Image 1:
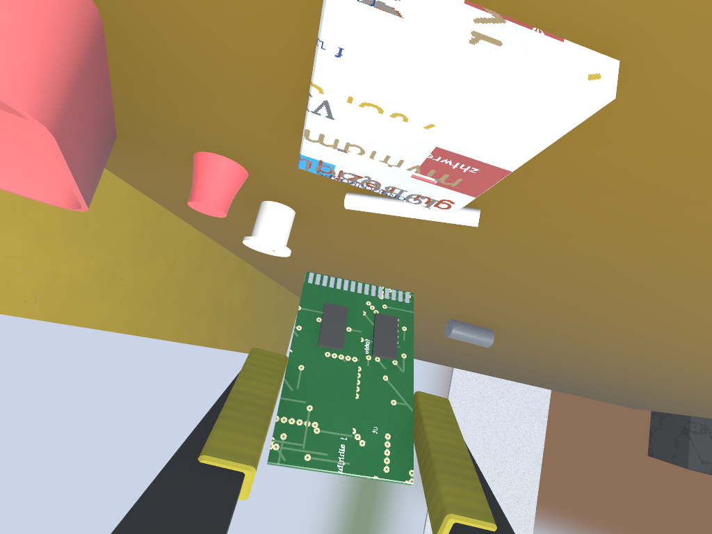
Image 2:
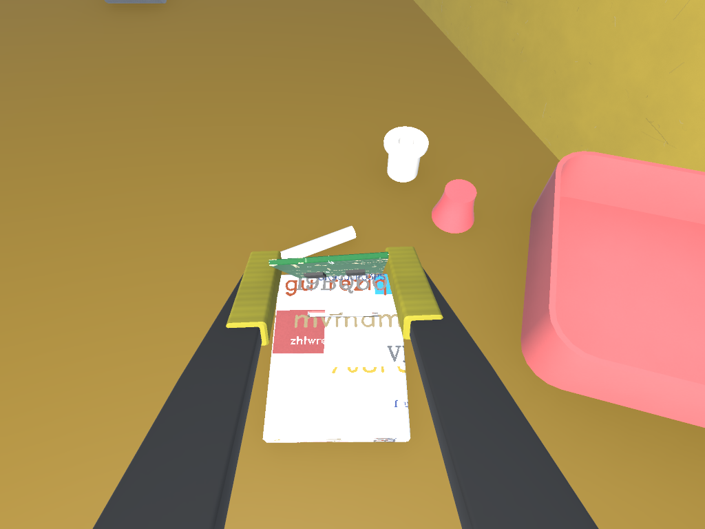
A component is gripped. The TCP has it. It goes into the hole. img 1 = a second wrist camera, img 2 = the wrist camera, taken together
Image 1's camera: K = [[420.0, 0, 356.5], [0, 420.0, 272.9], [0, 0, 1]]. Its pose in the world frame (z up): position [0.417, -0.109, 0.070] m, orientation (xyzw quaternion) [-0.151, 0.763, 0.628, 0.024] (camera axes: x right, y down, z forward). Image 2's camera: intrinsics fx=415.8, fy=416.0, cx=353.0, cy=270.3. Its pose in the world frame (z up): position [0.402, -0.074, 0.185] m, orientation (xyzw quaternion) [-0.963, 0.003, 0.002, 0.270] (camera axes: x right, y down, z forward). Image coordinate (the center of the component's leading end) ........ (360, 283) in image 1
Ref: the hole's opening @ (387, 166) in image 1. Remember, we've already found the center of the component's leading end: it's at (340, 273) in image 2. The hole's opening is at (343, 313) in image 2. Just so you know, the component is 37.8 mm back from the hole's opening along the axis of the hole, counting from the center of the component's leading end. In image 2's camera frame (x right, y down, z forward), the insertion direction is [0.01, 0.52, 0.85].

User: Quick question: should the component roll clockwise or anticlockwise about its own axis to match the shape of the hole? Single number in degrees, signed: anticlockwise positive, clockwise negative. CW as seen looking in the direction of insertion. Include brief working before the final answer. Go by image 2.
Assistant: Across its tip, its midline runs from (300, 276) to (382, 271)
Matched to the hole, that would run from (299, 274) to (382, 273)
So it's rolled about 3° anticlockwise
Answer: -3

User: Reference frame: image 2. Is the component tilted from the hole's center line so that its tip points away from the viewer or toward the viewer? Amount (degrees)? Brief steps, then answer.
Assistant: Tip at (340, 273)
50 mm back along its center line: (328, 258)
If it were straight, that would be at (335, 183)
The difference has a component of 63.5 px toward the viewer
At about 2.88 px/mm, that's 63.5 / 2.88 = 22.0 mm
Its tail end leans asin(22.0 / 50) = 26° that way, so its tip points away from the viewer
Answer: away, 26 degrees

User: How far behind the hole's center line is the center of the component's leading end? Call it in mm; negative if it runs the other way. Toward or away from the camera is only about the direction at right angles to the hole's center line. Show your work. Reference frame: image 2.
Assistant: Image 2: tip at (340, 273), hole at (343, 313)
Image 1: tip at (360, 283), hole at (387, 166)
Let g be the gap along the axis, d the offset away from image 2's camera, and s the offset to the right in image 2
s ≈ 0.0 mm
In image 2 it looks 15.4 mm out along the axis: 0.43 g + 0.9 d = 15.4
In image 1 it looks 33.3 mm out along the axis: 0.89 g + 0.45 d - 0.05 s = 33.3
Solving: g = 37.9 mm, d = -1.0 mm
Answer: -1.0

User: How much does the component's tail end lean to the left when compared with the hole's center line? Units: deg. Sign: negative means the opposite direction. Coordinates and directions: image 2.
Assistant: 3
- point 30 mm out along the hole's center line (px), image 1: (365, 258)
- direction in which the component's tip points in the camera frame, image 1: [0.08, -0.79, 0.61]
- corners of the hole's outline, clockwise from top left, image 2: (308, 312), (377, 311), (378, 315), (308, 316)
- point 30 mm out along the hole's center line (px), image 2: (341, 281)
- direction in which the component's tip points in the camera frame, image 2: [0.03, 0.09, 1.00]
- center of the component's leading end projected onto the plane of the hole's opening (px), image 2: (343, 315)
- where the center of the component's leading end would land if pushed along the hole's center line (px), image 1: (388, 165)
